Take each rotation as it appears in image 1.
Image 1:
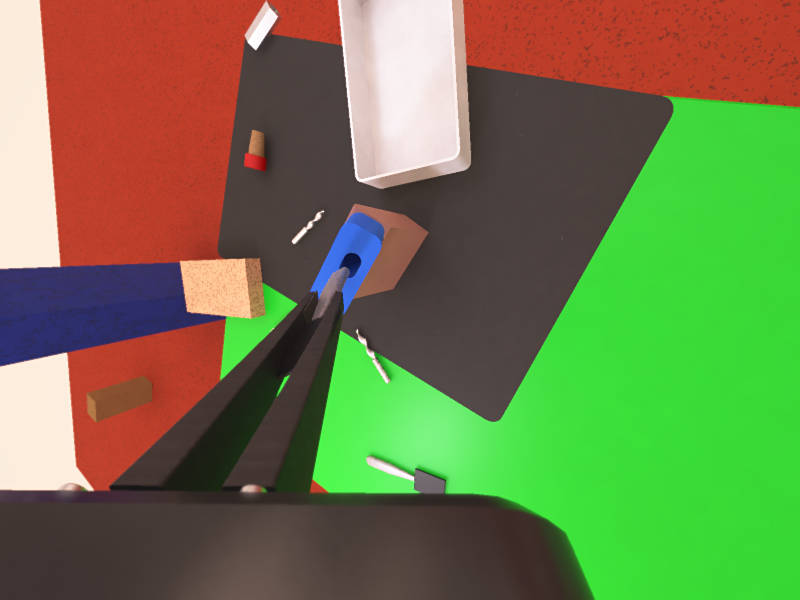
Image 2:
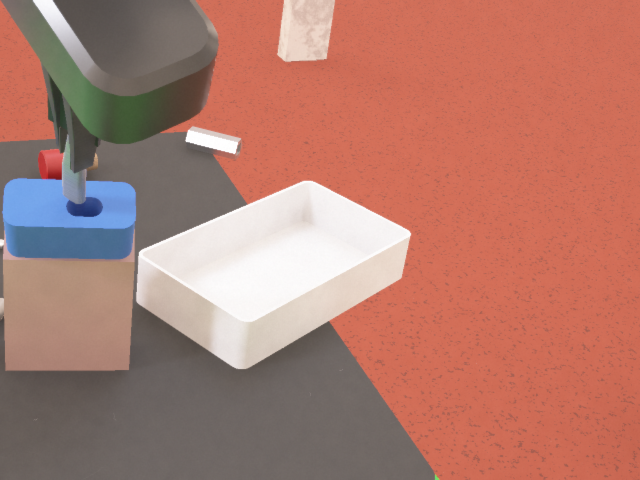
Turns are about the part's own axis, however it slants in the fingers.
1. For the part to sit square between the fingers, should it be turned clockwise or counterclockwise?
Clockwise
